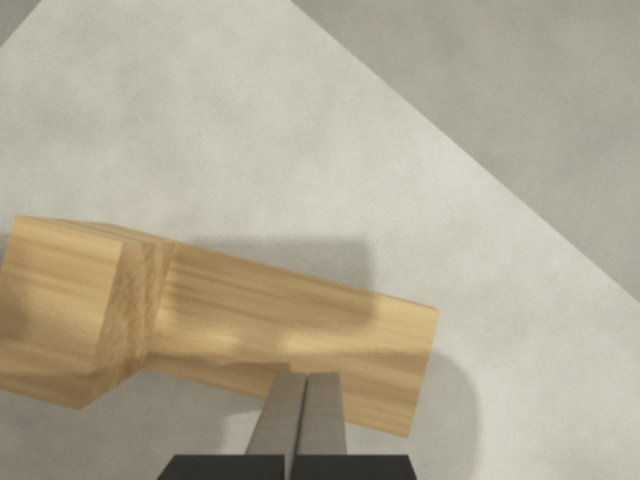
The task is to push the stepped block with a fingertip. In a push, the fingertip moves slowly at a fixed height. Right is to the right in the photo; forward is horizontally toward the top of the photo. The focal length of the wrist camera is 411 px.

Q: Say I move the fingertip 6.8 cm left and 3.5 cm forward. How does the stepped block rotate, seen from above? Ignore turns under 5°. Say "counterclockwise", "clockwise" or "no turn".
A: no turn

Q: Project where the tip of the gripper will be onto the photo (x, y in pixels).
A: (112, 299)

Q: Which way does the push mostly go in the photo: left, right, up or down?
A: left

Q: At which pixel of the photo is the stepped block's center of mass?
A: (182, 316)

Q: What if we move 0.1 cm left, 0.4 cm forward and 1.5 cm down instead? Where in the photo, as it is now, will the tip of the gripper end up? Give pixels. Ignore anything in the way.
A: (306, 375)

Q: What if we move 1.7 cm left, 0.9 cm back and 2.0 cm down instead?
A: (266, 404)

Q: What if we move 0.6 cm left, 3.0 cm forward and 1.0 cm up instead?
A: (286, 319)

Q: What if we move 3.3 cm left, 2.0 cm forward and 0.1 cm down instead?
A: (215, 343)
